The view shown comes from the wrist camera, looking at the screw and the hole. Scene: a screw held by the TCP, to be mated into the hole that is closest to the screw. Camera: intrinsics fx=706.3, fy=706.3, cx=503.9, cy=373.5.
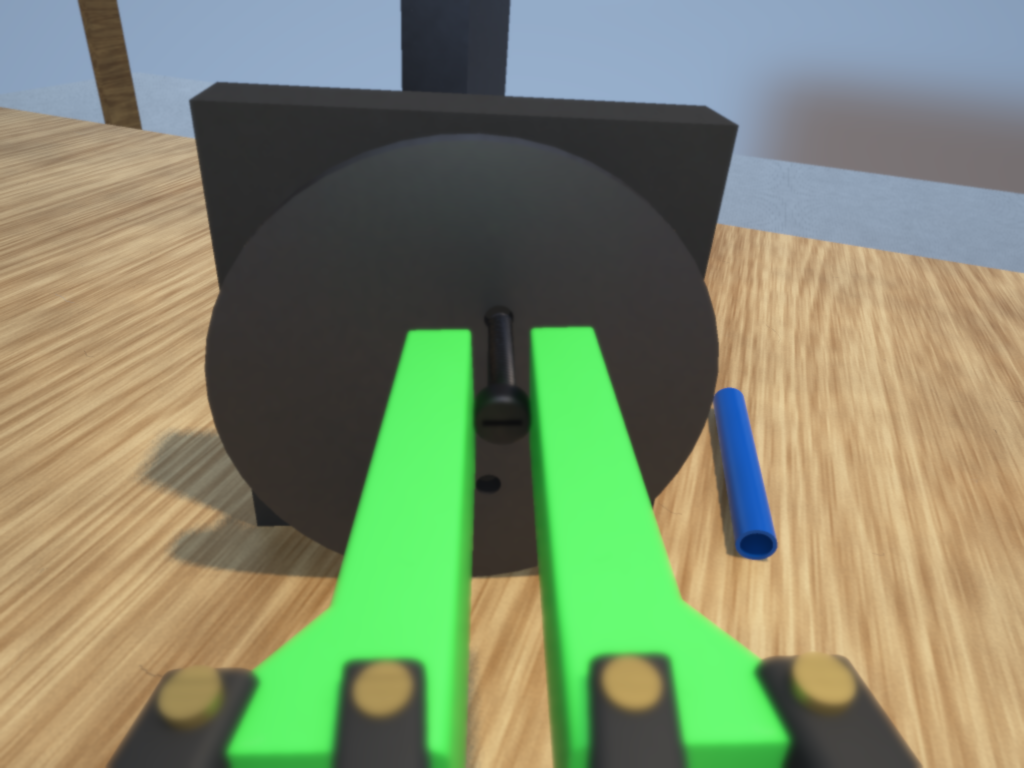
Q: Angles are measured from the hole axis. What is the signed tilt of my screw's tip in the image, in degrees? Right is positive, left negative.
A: 4°
